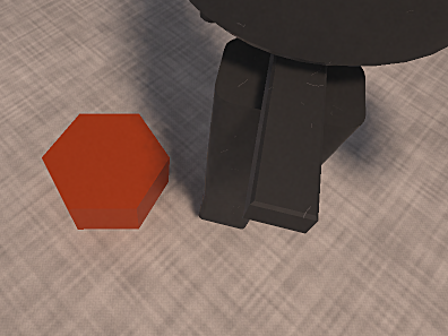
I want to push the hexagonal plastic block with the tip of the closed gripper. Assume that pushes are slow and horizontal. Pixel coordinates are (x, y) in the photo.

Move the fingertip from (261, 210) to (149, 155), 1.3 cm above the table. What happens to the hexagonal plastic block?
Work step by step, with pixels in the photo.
In the photo, it goes mostly left.
The center of mass is at (109, 170).
The push's line passes above the center of mass.
Pushing left, above the center of mass, turns it counterclockwise.
Answer: It slides, and turns counterclockwise by about 20° (seen from above).
